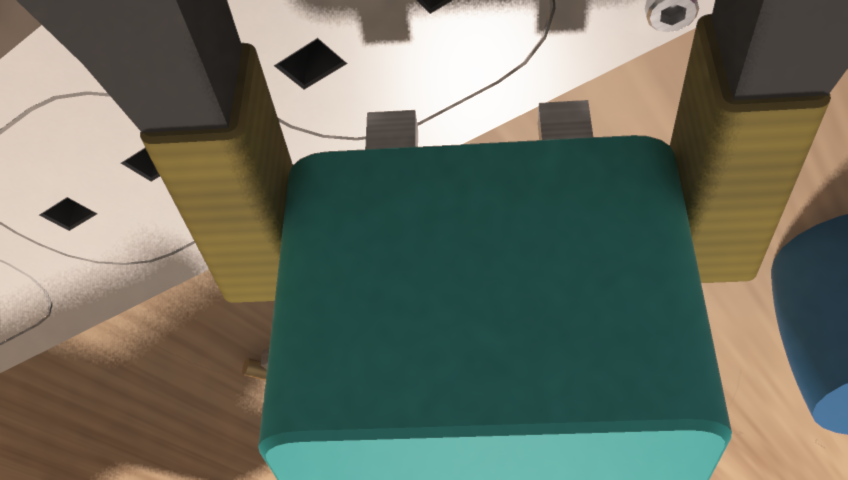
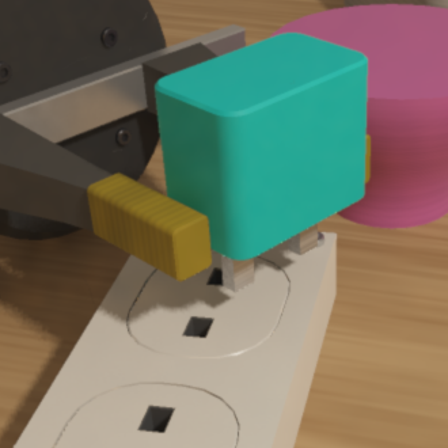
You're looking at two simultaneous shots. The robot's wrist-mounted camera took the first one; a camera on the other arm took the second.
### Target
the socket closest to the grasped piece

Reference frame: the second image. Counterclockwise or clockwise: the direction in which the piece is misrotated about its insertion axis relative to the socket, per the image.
clockwise
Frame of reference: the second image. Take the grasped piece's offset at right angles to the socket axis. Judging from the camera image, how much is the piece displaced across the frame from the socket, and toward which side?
15.6 mm toward the right
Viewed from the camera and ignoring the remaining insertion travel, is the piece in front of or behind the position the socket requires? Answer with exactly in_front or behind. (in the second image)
behind
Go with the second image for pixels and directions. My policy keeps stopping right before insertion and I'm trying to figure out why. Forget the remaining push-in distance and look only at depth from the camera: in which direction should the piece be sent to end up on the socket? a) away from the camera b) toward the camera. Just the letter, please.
b
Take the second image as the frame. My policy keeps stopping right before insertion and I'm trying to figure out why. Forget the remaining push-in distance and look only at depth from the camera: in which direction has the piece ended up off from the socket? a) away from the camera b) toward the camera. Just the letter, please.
a
